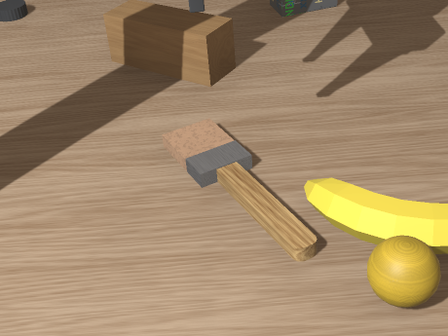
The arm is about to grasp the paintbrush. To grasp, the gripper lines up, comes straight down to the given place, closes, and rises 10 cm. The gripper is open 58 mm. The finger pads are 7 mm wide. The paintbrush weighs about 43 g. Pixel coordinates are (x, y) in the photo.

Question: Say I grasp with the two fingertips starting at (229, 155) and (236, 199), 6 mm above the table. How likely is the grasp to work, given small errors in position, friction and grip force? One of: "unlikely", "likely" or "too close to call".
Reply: unlikely
